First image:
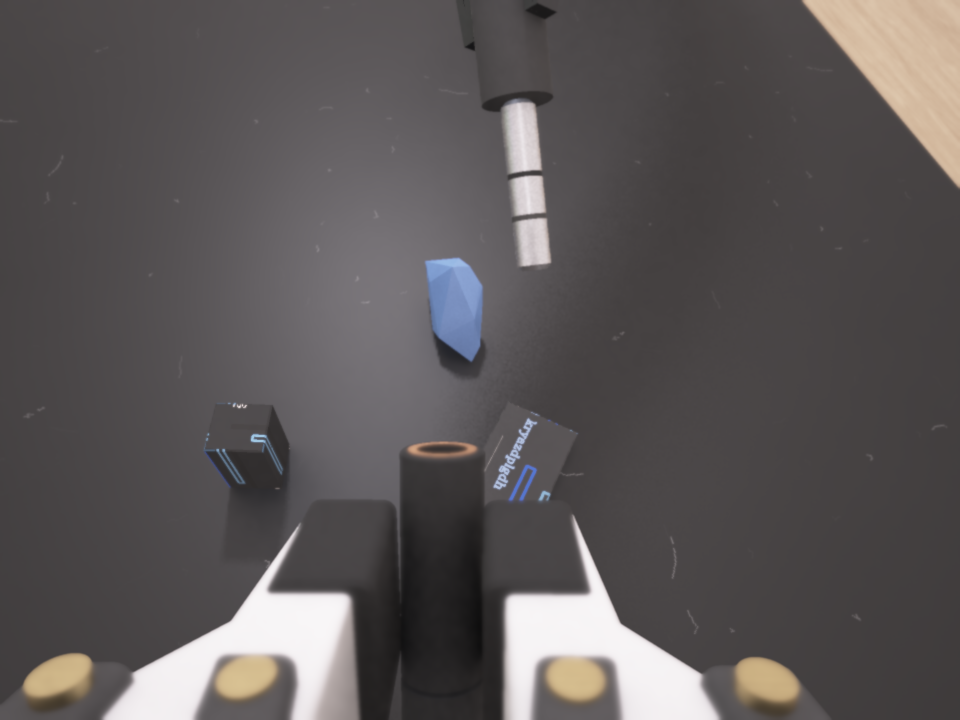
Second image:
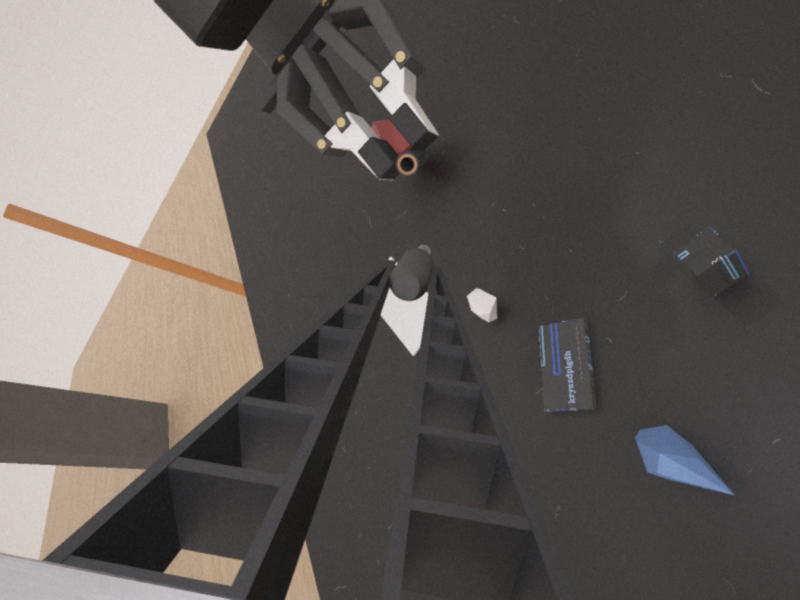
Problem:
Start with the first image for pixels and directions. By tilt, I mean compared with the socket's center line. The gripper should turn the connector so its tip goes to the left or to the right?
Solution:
So the tip goes to the left.

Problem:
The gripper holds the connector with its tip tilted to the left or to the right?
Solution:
The tip is tilted to the right.

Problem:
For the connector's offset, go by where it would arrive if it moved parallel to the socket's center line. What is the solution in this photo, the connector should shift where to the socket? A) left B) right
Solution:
A

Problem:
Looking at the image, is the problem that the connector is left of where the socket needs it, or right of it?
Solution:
It's right of it.

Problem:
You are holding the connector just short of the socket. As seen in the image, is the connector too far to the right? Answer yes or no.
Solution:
Yes

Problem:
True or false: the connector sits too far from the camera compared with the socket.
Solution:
True

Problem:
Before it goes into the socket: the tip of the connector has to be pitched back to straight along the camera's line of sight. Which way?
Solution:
Toward the lens
